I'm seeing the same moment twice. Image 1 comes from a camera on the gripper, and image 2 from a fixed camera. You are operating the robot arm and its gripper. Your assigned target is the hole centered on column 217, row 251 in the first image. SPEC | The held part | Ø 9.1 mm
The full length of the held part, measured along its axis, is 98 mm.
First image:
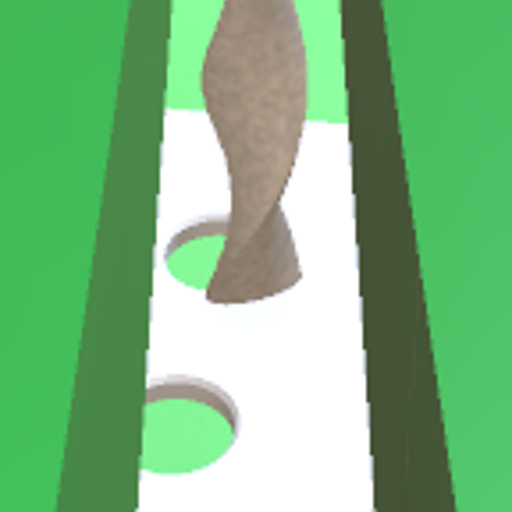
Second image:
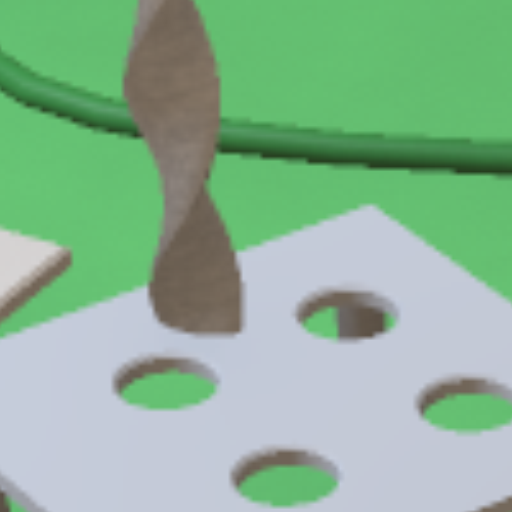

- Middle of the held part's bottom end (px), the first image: (253, 285)
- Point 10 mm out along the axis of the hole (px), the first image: (217, 157)
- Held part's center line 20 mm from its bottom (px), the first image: (254, 80)
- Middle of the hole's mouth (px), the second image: (167, 380)
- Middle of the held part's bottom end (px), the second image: (199, 323)
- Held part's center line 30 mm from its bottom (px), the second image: (167, 52)
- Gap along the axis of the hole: 2.0 mm
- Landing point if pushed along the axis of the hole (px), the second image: (201, 340)
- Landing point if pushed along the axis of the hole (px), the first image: (253, 304)
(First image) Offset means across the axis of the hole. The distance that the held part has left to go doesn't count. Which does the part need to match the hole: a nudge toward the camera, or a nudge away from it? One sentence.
It needs a nudge away from the camera.
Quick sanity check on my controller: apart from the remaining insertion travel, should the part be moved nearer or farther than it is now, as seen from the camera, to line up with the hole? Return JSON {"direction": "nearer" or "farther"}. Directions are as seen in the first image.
{"direction": "farther"}
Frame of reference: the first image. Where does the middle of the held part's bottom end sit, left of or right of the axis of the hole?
Right
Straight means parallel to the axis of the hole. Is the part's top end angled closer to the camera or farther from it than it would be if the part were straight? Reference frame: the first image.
It's angled farther from the camera.
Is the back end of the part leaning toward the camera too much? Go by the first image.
No
